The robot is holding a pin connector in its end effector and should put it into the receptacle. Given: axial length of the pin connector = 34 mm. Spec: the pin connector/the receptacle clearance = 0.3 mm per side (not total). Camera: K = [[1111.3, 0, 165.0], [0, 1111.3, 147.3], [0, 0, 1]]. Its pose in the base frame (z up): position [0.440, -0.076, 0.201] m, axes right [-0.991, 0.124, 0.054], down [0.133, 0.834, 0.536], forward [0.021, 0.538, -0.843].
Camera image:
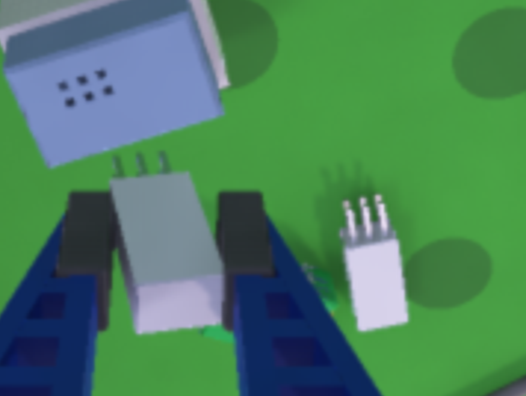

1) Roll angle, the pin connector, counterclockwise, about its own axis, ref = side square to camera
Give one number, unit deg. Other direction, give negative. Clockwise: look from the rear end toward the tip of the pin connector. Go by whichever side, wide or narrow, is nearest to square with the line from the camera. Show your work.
Across its tip, its midline runs from (112, 168) to (165, 163)
Square to the camera, that would run from (113, 173) to (164, 157)
So it's rolled about 13° clockwise
So: -13
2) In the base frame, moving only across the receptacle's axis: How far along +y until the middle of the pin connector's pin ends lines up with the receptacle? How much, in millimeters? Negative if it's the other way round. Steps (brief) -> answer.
Move right ≈ -8.3 mm, along [-0.99, 0.13, 0.00]
Move to the far side ≈ 2.4 mm, along [0.13, 0.99, 0.00]
y: -8.3 × 0.13 + 2.4 × 0.99 = 1.3 mm
So: +1.3
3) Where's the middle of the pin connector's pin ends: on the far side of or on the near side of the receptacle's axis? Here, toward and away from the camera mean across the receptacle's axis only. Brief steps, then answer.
Tip at (139, 165), receptacle at (85, 88)
Gap along the axis ≈ 28.4 mm
Pushed straight in, it lands at (133, 75)
Its miss has a component of 12.1 px to the near side
Scale that way ≈ 5.04 px/mm
Offset = 12.1 / 5.04 = 2.4 mm
So: Near side
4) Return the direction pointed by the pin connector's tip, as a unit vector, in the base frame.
[0.13, 0.02, -0.99]
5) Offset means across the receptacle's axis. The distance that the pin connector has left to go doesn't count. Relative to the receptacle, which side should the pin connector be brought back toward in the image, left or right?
Left
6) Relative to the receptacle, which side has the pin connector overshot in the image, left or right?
Right
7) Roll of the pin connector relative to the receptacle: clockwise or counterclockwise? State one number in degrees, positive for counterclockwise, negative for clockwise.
-18
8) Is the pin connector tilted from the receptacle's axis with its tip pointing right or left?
Left
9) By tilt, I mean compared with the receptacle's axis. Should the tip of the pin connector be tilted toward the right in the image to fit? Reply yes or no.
yes
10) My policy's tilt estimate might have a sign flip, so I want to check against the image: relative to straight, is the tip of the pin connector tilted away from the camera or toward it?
The tip is tilted away from the camera.
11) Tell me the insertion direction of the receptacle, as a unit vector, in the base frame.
[0.00, 0.00, -1.00]
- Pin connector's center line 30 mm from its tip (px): (175, 285)
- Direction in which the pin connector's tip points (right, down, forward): [-0.18, -0.50, 0.85]
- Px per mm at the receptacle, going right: 5.8
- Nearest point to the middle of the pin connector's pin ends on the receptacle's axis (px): (84, 180)
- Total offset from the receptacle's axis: 8.7 mm
